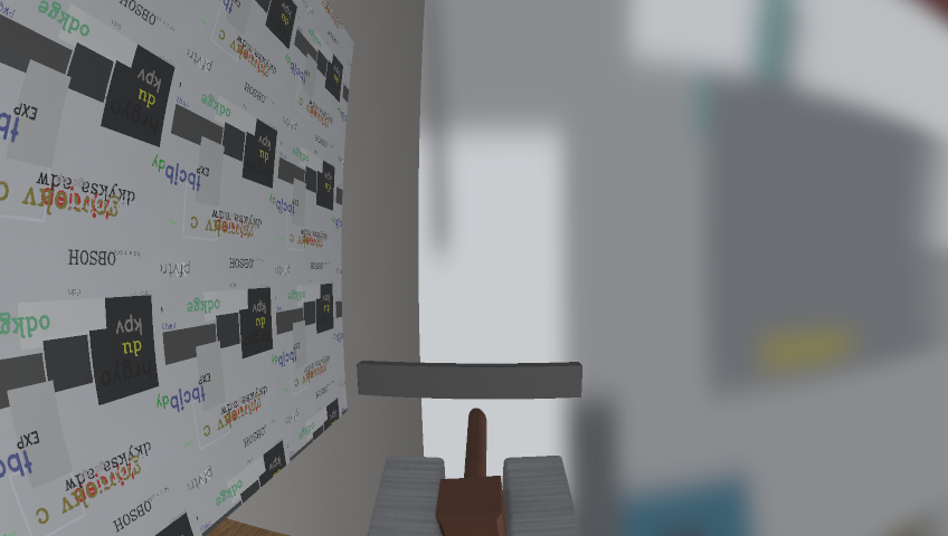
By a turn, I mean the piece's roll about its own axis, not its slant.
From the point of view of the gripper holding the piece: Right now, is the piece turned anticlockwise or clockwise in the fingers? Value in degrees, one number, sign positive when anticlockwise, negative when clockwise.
8
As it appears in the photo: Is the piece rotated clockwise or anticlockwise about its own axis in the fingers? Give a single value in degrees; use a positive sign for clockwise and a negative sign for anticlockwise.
-8
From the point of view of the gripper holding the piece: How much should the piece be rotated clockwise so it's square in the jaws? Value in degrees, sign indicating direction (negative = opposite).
8
